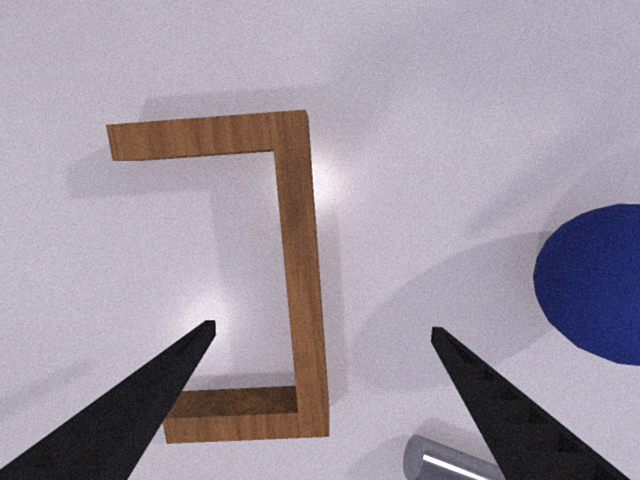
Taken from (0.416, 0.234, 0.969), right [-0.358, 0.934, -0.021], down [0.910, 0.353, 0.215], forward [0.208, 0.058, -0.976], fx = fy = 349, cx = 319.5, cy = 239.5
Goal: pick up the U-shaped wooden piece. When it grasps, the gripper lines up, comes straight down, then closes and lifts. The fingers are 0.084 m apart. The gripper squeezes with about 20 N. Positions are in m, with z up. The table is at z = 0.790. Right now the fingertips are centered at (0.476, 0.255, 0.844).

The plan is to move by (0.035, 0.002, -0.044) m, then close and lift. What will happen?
It's held firmly, and lifts cleanly.
